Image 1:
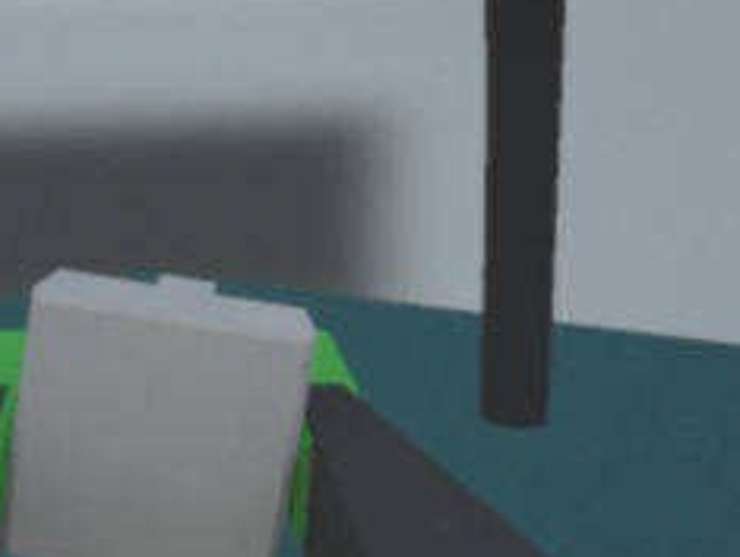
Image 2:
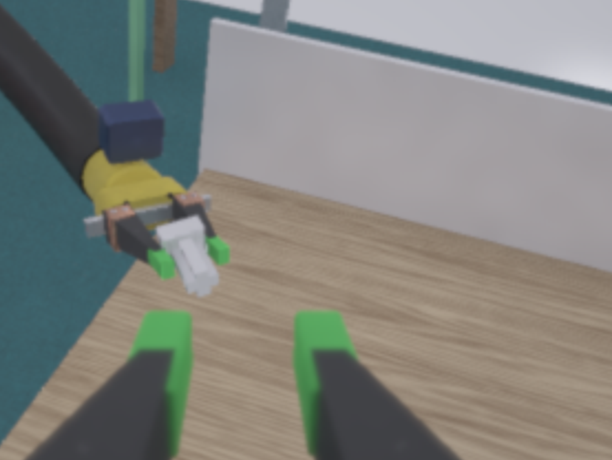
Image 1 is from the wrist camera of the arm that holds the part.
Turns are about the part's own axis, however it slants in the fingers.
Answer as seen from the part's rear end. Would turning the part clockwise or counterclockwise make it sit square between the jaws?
counterclockwise

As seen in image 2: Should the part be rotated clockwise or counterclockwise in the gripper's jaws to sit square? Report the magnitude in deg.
clockwise, 9 degrees
